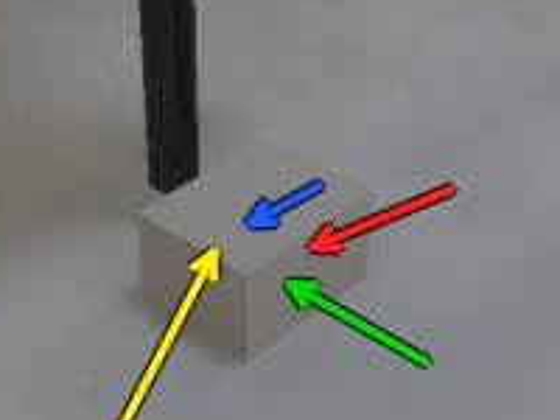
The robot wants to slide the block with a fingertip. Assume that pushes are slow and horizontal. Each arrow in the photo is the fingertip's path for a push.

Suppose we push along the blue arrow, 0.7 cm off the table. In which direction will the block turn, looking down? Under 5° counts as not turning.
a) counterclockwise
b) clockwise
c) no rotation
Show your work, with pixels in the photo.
The push goes from (319, 185) to (250, 223).
In the photo, it goes mostly left.
The center of mass is at (256, 245). Projected to the push's height, it's at (256, 266).
The push's line passes above the center of mass.
Pushing left, above the center of mass, turns it counterclockwise.
Answer: a
